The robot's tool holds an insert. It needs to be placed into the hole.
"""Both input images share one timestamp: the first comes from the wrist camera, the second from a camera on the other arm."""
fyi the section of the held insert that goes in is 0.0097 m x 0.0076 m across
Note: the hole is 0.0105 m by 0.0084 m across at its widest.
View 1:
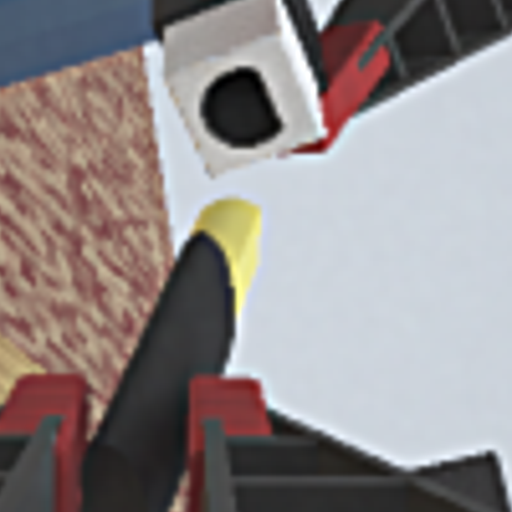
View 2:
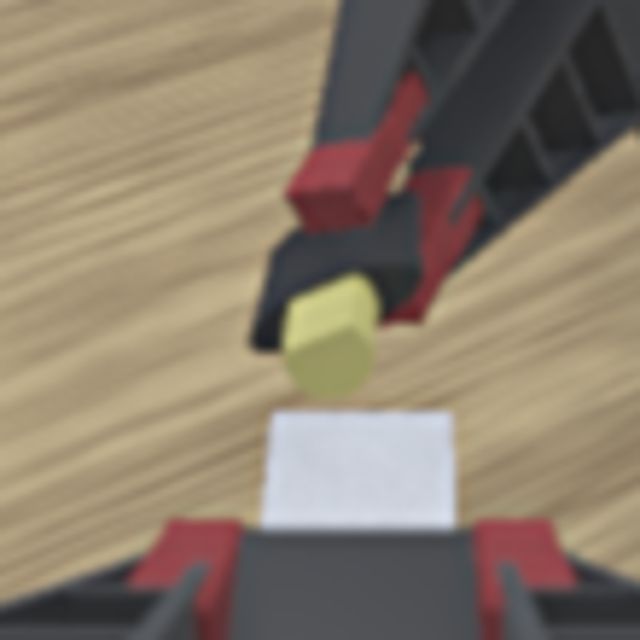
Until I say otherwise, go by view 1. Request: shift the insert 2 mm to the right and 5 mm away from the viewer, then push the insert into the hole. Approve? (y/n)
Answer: No. That move goes the wrong way. Swing the insert's tail end 16° to the right and 6° toward the viewer, pivoting on its tip. Twist it 24° anticlockwise, as seen from its tail end. Move the insert 2 mm to the right and 5 mm toward the viewer. Then guide it straight in.
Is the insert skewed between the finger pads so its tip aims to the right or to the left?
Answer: right
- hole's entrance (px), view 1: x=244, y=108
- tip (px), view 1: x=237, y=229
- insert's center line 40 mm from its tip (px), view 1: x=131, y=480
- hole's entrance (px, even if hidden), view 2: x=363, y=474
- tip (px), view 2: x=328, y=359
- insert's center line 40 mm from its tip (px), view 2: x=342, y=243
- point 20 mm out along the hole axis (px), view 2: x=368, y=341
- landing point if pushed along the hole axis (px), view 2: x=319, y=500
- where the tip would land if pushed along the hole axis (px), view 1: x=233, y=145
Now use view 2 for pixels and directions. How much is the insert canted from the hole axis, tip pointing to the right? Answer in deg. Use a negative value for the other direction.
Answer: -1
